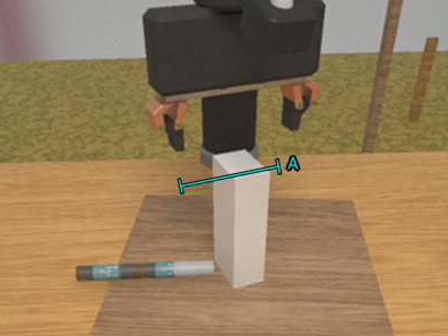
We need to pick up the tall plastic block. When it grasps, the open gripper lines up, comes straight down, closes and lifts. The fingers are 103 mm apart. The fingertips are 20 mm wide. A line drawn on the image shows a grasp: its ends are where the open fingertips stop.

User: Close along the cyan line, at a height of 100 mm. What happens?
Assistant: It's held firmly, and lifts cleanly.
